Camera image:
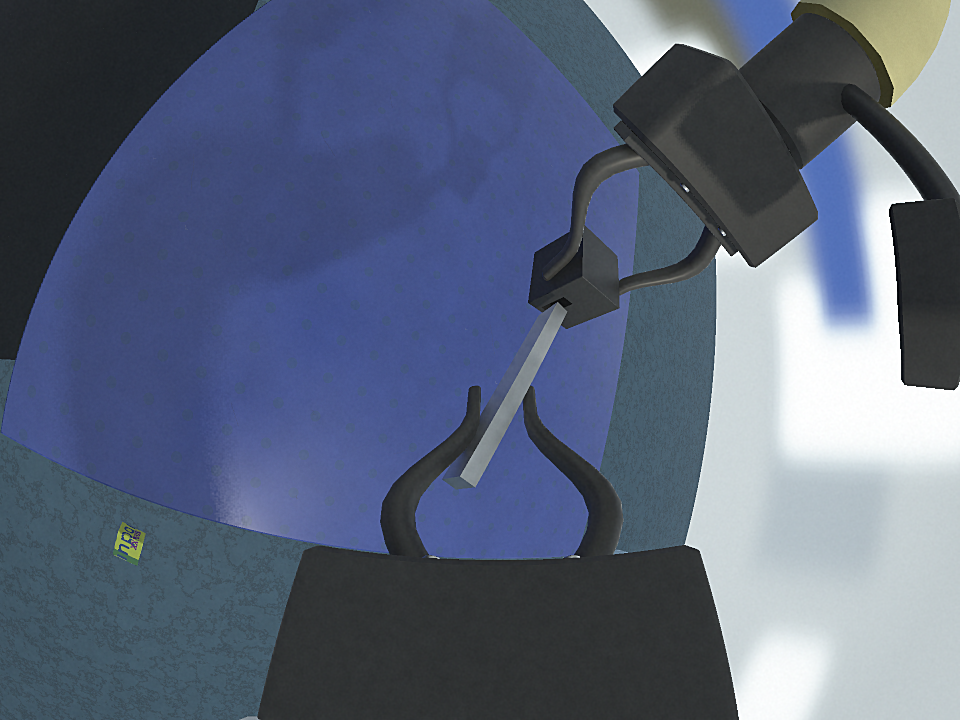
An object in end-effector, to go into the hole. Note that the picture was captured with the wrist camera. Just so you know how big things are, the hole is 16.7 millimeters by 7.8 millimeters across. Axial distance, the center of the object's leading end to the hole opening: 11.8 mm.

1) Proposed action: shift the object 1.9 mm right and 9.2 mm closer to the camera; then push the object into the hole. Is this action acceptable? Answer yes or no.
No. That move goes the wrong way. Tilt the object's tail end 15 degrees right and 14 degrees farther from the camera, pivoting on its leading end. Turn it 10 degrees clockwise, as seen from its tail end. Shift the object 1.9 mm right and 9.2 mm farther from the camera. Then slide it straight in.
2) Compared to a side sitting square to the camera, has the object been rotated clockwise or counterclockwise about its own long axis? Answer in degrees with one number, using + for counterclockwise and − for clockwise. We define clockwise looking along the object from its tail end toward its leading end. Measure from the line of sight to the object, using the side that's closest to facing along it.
-20
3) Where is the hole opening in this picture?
[556, 305]
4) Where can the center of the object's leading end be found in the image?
[552, 313]
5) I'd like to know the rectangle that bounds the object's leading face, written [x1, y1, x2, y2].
[538, 301, 567, 324]
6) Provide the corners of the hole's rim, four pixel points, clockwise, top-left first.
[541, 307], [563, 296], [572, 303], [550, 313]
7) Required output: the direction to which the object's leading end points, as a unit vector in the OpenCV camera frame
[0.45, -0.69, 0.57]
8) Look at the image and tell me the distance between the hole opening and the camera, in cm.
21.1 cm
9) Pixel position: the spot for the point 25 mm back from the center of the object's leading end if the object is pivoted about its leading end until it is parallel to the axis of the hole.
[548, 356]
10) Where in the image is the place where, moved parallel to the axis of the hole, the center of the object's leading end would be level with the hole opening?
[554, 295]
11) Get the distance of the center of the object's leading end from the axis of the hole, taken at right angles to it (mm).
9.4
